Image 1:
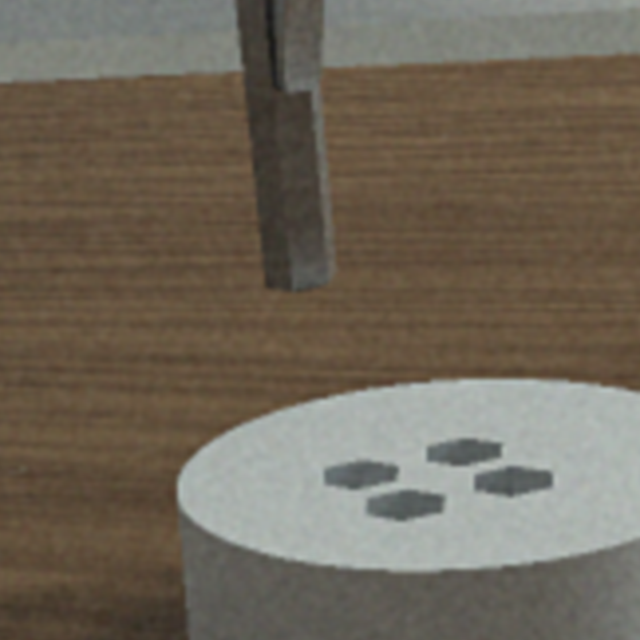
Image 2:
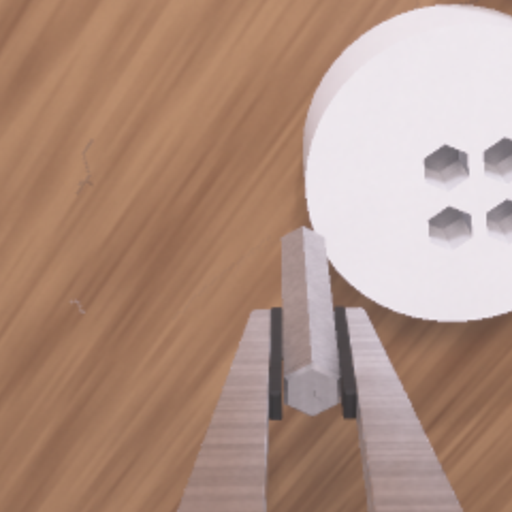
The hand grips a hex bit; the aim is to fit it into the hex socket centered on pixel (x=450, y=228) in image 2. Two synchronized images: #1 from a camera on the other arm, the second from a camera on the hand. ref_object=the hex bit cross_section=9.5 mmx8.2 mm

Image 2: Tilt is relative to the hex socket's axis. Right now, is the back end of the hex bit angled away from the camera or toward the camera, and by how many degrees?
Away from the camera, 2 degrees
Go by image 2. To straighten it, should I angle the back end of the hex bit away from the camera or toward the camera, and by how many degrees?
Toward the camera, 2 degrees
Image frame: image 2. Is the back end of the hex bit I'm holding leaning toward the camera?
No.
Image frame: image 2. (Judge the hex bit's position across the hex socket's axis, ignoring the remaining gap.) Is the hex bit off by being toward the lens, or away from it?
Toward the lens, 11.3 mm.
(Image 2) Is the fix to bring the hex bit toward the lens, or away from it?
Away from the lens, 11.3 mm.
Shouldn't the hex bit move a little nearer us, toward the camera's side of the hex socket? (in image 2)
No
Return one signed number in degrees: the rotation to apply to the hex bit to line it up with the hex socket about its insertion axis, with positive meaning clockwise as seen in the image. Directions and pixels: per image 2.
-6
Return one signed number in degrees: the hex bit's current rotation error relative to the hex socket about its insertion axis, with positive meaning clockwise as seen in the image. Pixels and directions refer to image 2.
6
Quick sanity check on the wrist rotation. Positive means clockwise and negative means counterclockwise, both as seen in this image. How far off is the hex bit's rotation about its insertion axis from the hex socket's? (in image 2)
6°
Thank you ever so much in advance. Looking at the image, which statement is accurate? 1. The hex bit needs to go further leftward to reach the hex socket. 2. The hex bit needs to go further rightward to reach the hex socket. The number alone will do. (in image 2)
2
